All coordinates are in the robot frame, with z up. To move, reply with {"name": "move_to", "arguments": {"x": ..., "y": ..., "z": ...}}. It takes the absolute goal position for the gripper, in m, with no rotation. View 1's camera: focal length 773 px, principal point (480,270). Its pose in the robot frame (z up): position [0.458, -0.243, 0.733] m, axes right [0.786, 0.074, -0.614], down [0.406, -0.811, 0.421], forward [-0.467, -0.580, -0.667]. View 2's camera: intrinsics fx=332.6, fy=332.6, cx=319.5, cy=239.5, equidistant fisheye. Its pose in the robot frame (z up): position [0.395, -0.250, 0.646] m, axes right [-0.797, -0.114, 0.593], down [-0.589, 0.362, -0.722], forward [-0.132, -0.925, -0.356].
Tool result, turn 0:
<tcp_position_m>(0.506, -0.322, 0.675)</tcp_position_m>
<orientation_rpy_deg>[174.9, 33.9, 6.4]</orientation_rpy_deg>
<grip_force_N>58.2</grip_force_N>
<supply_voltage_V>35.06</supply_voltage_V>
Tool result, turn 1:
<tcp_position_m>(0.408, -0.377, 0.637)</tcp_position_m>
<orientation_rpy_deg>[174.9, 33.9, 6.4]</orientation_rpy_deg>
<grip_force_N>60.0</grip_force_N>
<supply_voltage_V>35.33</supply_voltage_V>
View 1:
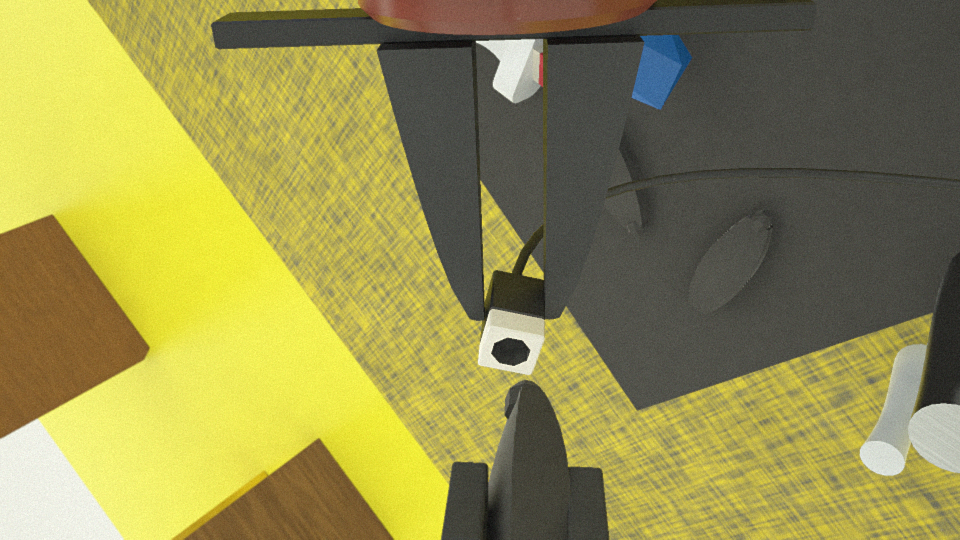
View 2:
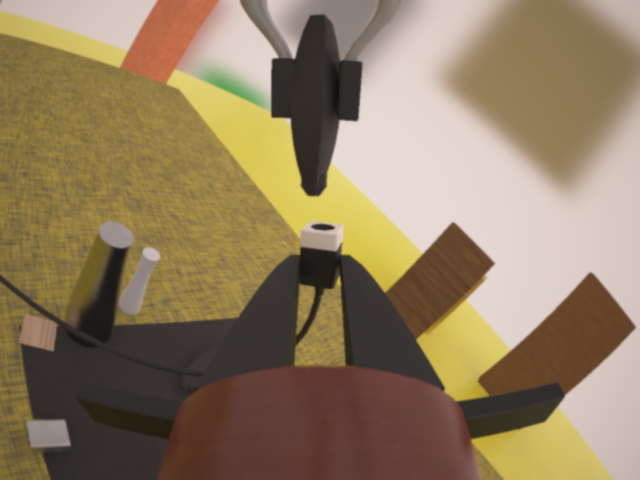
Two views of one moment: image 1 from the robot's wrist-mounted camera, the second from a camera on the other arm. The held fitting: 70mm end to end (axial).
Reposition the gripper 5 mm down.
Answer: {"name": "move_to", "arguments": {"x": 0.408, "y": -0.377, "z": 0.632}}
